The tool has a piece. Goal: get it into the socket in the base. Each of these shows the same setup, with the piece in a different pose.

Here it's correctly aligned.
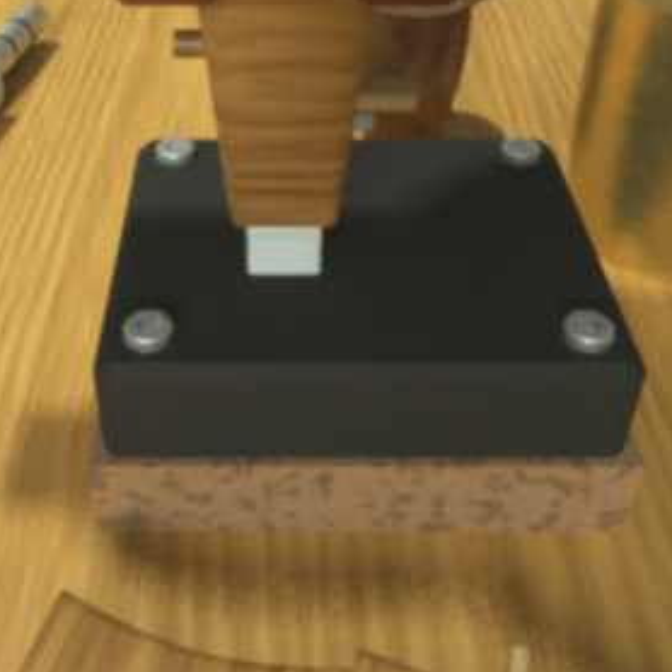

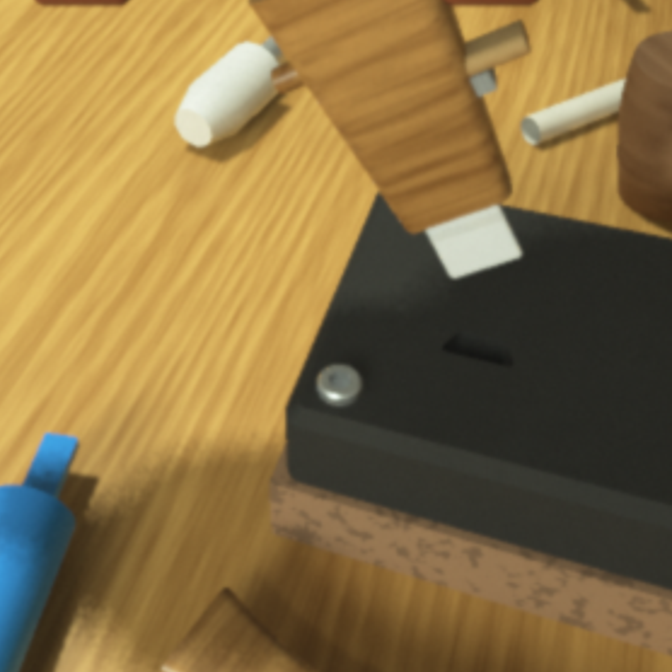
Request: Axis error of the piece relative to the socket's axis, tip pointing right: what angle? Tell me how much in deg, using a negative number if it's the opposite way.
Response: 29
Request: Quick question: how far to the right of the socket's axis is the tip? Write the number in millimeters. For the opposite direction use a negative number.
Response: -0.8
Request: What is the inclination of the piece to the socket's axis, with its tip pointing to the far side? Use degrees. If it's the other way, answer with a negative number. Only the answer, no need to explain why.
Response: -4
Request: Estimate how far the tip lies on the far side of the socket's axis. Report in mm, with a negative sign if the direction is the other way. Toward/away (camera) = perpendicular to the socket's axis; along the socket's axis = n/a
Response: -2.6
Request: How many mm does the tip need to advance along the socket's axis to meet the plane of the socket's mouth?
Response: 16.7 mm

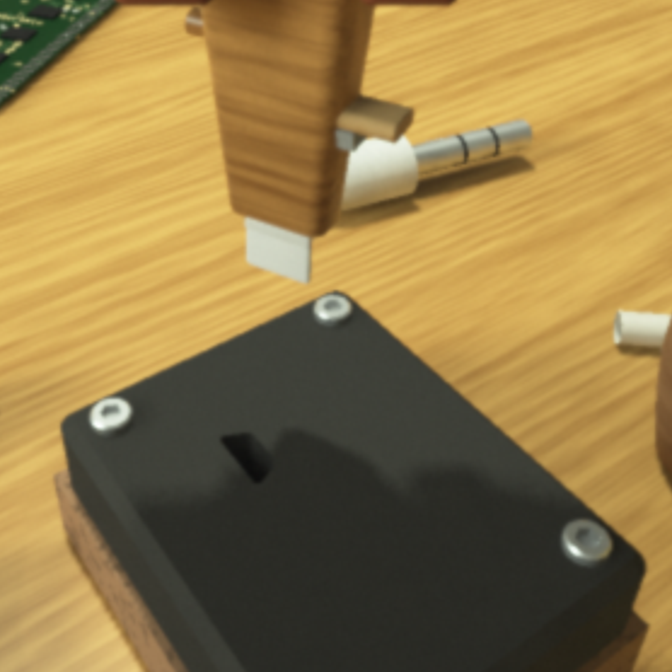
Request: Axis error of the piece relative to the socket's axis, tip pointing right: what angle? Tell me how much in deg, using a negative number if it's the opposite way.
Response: 0
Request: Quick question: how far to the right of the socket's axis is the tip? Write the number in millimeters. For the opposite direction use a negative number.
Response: 4.0
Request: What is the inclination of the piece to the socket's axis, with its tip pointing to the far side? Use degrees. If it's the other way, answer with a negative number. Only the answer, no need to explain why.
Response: 0
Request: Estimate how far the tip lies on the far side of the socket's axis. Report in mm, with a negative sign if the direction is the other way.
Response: 7.9
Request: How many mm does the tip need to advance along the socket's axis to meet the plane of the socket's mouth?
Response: 22.2 mm

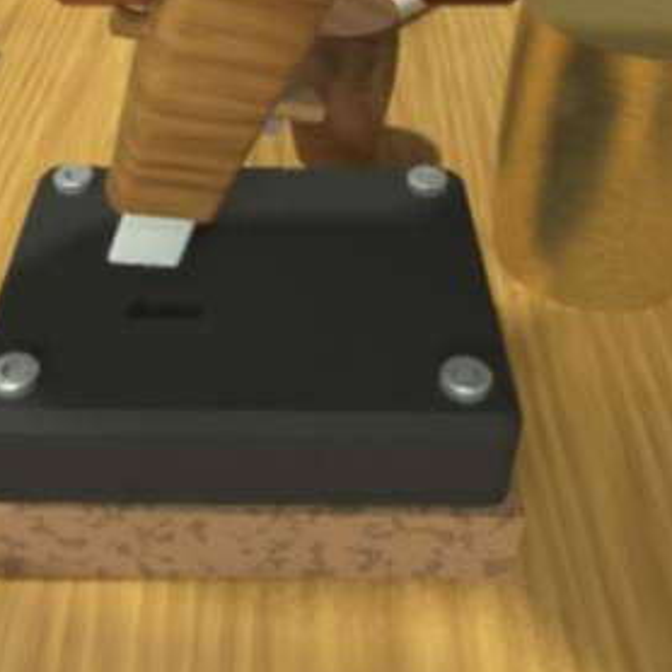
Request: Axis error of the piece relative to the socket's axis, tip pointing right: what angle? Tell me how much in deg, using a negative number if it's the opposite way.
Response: -21
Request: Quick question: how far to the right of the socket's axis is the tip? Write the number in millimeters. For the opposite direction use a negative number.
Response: -2.2
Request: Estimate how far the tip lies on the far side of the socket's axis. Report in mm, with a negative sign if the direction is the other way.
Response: 4.2
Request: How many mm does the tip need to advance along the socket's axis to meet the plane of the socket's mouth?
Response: 4.1 mm

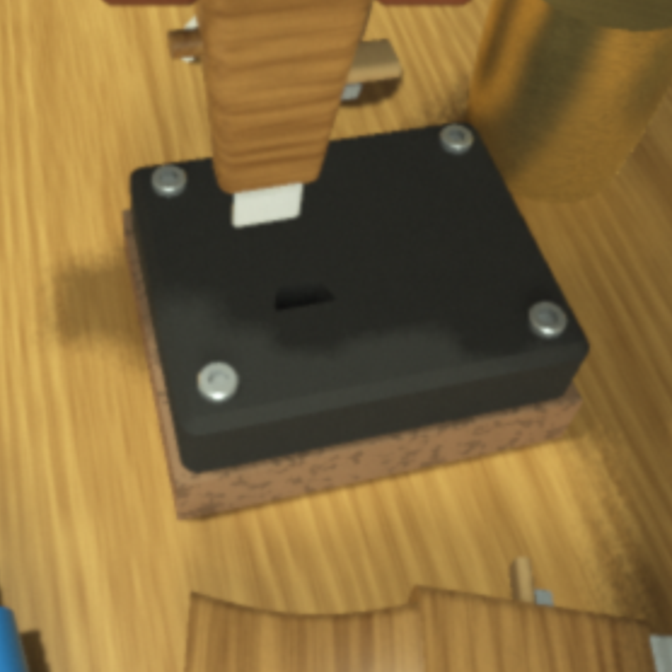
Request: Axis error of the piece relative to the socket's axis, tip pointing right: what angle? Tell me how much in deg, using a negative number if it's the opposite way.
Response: 0
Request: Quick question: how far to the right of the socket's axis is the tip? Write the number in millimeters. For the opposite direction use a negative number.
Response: -6.1
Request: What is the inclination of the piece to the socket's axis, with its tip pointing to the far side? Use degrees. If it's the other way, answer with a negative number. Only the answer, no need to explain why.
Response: 0
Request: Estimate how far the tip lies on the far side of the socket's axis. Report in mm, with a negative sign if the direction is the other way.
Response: -2.5
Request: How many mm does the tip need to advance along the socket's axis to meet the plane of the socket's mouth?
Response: 19.6 mm

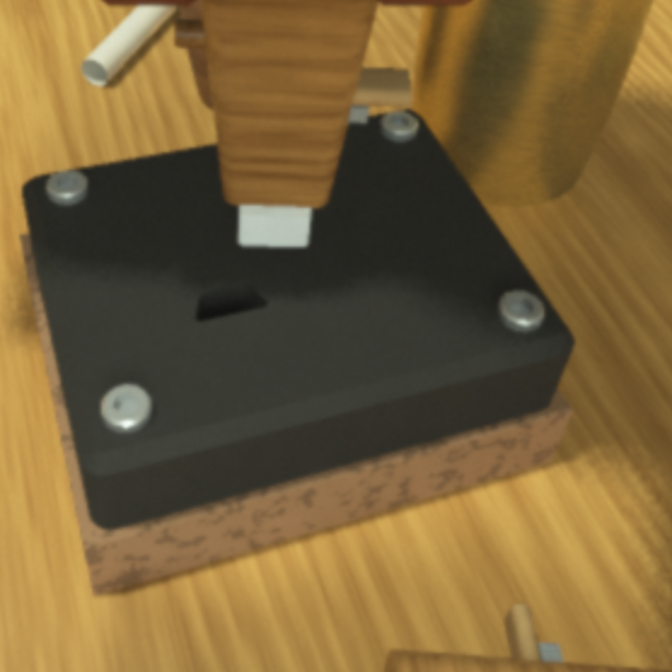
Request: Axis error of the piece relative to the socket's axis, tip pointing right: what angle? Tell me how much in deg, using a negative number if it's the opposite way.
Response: 0
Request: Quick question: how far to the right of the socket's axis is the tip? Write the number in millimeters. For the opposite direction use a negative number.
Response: 4.8
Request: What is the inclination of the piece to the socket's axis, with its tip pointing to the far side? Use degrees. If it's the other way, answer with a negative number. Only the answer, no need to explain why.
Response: 0
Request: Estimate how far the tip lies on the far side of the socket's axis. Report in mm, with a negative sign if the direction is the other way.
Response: 7.3
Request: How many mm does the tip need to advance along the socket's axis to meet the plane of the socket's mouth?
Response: 3.4 mm

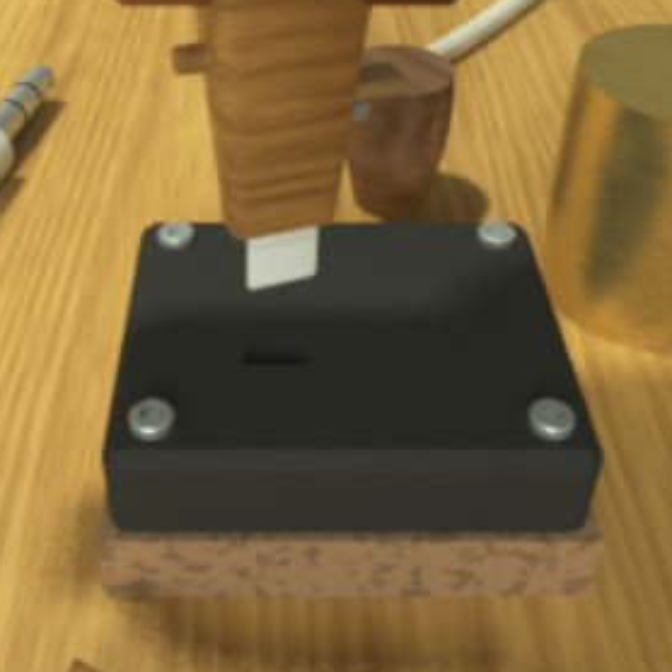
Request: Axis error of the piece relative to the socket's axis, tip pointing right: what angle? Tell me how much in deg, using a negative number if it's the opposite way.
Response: -1
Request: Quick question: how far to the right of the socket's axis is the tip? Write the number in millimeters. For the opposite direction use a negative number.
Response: 0.2
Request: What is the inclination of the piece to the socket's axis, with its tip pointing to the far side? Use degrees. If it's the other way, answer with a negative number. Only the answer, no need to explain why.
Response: -2
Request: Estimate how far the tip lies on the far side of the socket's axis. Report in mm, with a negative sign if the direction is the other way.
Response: -3.1
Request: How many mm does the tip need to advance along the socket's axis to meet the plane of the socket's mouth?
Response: 15.3 mm

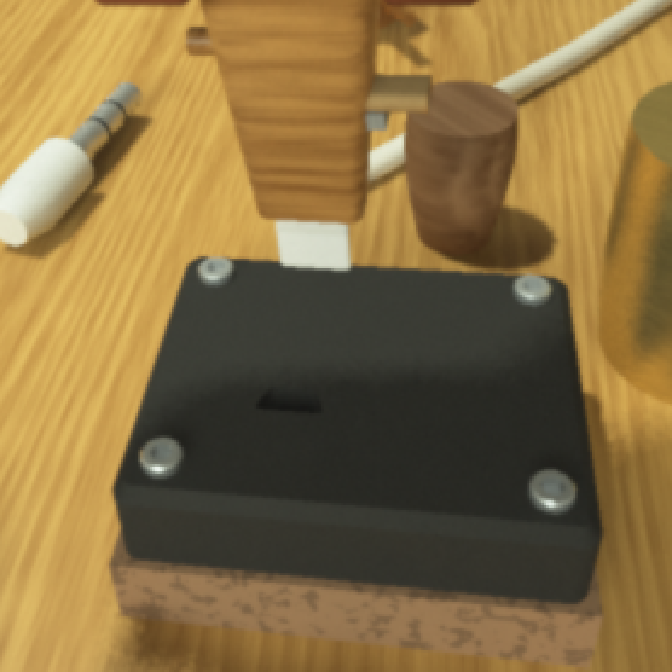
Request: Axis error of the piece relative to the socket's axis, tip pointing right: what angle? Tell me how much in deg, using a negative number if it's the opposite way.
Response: 3
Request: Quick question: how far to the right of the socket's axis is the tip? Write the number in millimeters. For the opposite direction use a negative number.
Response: 3.9
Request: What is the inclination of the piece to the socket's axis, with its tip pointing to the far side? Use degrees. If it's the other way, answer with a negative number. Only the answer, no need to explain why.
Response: 1
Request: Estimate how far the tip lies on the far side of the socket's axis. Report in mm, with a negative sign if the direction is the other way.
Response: 0.3
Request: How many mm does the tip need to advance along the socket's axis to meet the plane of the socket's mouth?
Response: 22.6 mm
